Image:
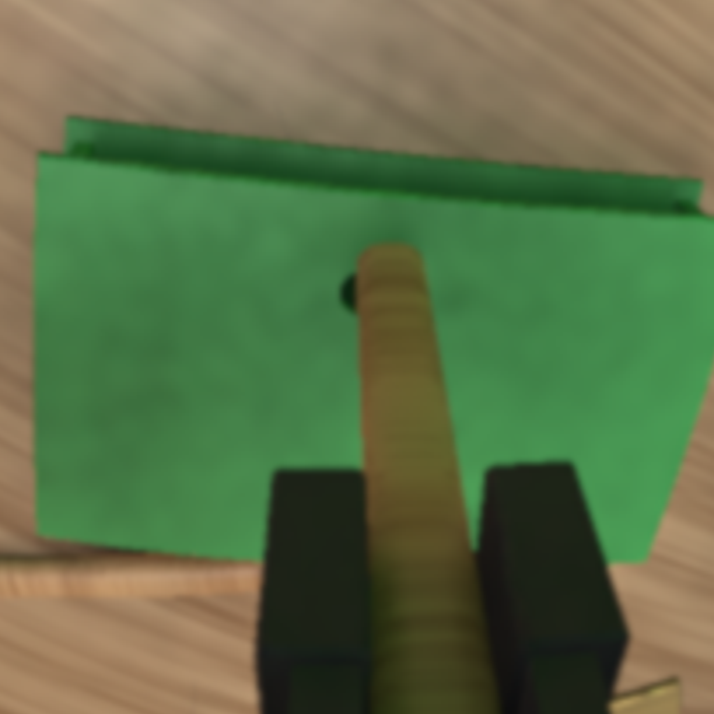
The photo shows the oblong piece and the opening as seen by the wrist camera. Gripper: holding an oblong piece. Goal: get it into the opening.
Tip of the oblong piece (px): [390, 265]
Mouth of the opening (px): [372, 294]
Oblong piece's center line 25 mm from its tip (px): [400, 362]
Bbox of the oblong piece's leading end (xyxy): [356, 242, 423, 287]
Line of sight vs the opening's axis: 27°
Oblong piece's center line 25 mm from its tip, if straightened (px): [416, 352]
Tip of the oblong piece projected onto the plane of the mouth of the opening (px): [387, 255]

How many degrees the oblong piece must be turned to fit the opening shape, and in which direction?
8° clockwise

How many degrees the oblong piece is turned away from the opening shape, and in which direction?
8° counterclockwise

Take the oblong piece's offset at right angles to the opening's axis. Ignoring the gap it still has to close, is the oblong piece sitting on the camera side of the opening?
Yes

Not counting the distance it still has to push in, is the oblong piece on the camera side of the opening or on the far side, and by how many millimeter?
On the camera side, 5.5 mm.

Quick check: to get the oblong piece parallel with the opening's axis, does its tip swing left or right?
Left

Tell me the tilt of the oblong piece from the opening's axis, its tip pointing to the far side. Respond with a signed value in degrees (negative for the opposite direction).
-2

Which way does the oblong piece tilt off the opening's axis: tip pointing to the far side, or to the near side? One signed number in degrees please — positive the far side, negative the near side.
-2
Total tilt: 5°
